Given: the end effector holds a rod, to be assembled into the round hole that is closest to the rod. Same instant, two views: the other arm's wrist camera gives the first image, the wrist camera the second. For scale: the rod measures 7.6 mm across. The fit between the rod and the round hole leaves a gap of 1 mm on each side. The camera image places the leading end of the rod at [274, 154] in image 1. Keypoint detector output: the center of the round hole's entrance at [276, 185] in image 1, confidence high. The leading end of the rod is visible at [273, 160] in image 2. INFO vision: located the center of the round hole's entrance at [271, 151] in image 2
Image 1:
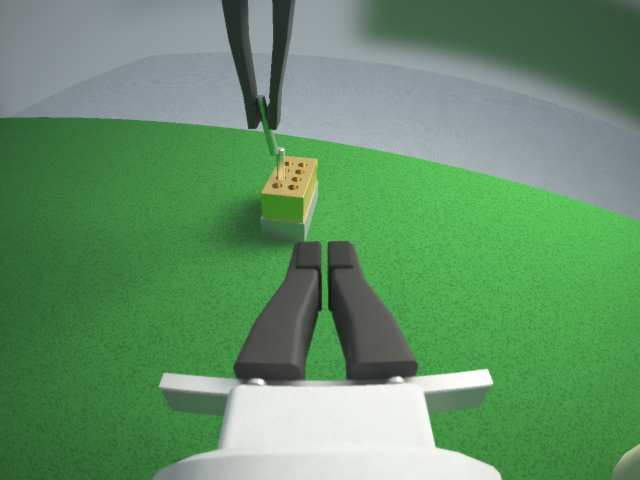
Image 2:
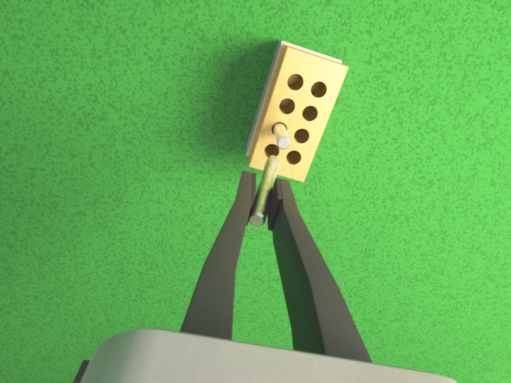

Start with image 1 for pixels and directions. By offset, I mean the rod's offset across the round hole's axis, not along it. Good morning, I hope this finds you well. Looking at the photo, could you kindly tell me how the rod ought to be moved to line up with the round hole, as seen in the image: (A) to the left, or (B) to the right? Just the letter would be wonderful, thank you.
B
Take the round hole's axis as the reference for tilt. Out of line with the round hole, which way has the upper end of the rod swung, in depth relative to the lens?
Toward the lens
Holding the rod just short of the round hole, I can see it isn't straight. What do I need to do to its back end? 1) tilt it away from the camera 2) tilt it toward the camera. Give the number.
1
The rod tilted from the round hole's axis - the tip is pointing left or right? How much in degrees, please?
10° right
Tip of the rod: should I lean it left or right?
Left.
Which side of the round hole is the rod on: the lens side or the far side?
the far side
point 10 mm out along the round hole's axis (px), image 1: [276, 176]
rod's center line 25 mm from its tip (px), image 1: [268, 129]
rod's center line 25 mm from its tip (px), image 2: [266, 183]
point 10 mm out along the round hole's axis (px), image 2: [272, 156]
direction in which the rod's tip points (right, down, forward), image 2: [0.17, -0.52, 0.84]
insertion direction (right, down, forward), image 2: [-0.02, -0.41, 0.91]
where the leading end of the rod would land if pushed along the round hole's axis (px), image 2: [270, 145]
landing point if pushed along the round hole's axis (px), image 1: [275, 183]
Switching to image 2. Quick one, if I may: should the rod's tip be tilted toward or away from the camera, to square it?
Away
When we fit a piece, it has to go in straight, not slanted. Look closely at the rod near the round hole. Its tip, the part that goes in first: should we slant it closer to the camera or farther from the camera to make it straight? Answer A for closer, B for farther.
B
